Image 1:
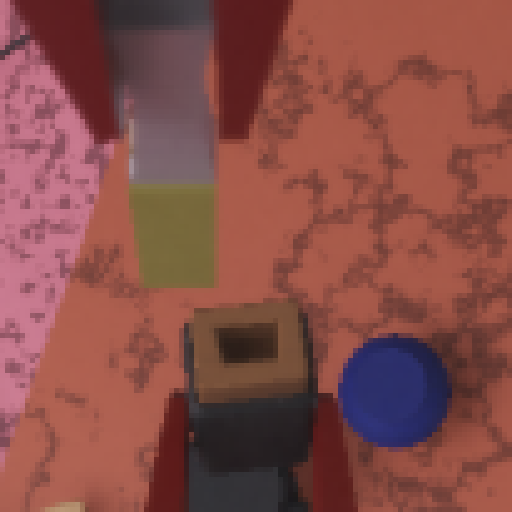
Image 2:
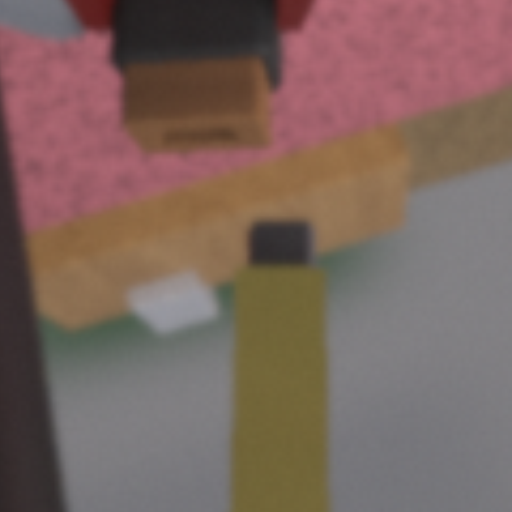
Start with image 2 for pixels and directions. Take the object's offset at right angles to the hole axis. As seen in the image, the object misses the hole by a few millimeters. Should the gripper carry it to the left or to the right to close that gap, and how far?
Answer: To the left, 8.8 mm
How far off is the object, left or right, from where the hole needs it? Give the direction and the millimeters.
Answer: 8.8 mm right
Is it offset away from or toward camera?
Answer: Away
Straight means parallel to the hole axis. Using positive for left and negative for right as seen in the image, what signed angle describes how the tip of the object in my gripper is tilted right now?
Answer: -2°
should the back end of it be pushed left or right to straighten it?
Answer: right
